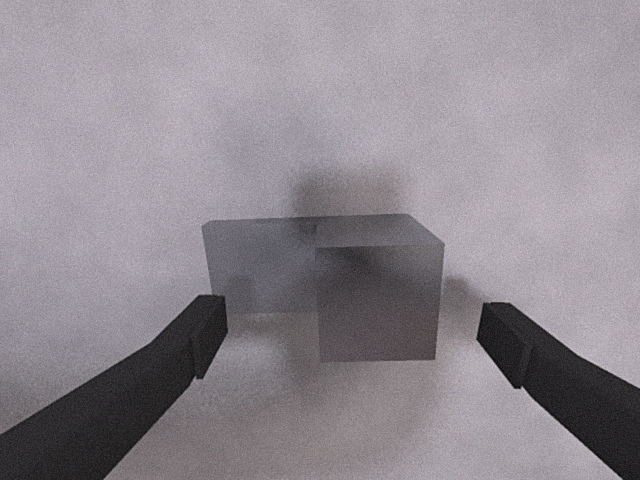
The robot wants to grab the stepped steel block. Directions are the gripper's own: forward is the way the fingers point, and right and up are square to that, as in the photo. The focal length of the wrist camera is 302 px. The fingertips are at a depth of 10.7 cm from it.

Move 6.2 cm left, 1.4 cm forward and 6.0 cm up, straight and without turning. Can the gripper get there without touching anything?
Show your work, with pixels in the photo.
Path of the gripper's tip: (352, 317) to (175, 135)
Height above the table: 4.3 cm to 2.9 cm
After 2.2 cm, a finger hits the stepped steel block at (439, 302).
Answer: No

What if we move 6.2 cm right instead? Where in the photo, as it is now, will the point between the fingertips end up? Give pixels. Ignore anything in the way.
(527, 322)
